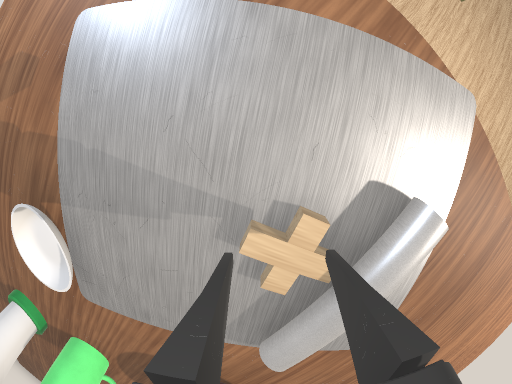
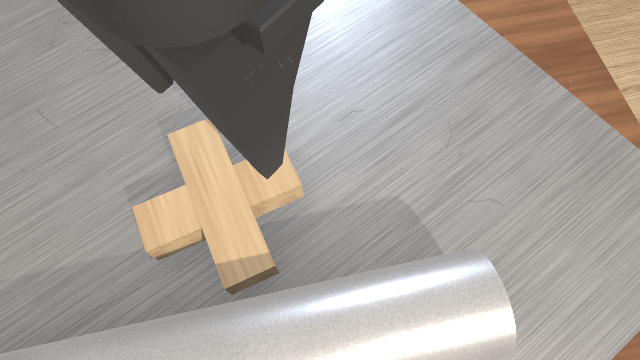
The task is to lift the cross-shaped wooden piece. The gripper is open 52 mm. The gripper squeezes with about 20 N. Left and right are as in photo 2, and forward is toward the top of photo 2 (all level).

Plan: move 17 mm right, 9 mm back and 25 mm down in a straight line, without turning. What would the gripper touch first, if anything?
The cross-shaped wooden piece
